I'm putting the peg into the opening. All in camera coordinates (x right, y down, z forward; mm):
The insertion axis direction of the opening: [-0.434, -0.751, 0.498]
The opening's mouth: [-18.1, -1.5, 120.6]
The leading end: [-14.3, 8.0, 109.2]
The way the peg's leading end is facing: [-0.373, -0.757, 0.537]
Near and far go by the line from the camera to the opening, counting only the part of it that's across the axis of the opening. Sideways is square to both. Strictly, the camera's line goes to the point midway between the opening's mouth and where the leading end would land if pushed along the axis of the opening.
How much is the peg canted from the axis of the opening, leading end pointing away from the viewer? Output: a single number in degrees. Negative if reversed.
+2
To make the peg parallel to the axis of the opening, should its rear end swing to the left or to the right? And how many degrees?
Right, 4 degrees
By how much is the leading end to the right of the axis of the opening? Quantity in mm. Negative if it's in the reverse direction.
-2
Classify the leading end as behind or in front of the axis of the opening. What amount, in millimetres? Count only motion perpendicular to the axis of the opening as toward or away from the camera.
In front, 5 mm
